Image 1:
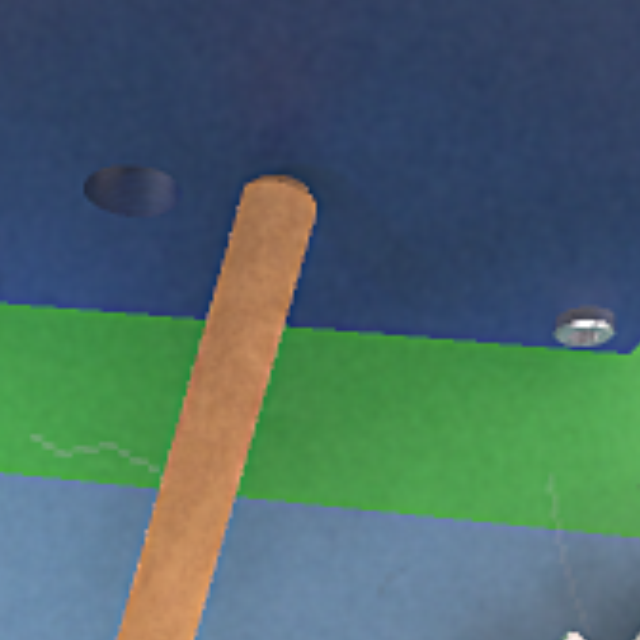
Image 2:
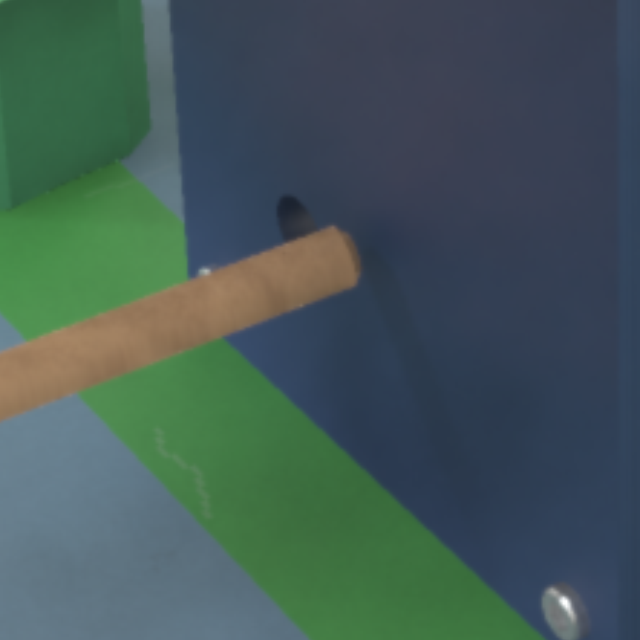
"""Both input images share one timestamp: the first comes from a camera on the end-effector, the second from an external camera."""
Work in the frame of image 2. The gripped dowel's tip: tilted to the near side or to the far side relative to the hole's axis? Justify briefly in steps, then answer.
If it were straight, the gripped dowel would be seen about 64° from end-on
It's seen about 76° from end-on
Its rear end leans 76 - 64 = 12° to the far side, so its tip points to the near side
=> near side
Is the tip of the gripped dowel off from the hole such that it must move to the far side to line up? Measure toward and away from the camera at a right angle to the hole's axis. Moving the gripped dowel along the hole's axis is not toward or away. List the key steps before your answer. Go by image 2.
Image 2: tip at (352, 252), hole at (300, 234)
Image 1: tip at (283, 187), hole at (132, 192)
Let g be the gap along the axis, d the offset away from image 2's camera, and s the offset downward in image 2
s ≈ 2.9 mm
In image 2 it looks -3.0 mm out along the axis: 0.91 g + 0.42 d = -3.0
In image 1 it looks 9.4 mm across the axis (right is positive): -0.72 d + 0.69 s = 9.4
Solving: g = 1.4 mm, d = -10.3 mm
=> yes
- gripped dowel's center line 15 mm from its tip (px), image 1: (217, 421)
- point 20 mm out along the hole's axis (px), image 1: (108, 489)
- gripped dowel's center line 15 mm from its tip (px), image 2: (170, 322)
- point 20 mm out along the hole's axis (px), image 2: (83, 332)
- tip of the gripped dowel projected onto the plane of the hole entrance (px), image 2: (368, 245)
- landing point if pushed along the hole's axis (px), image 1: (285, 164)
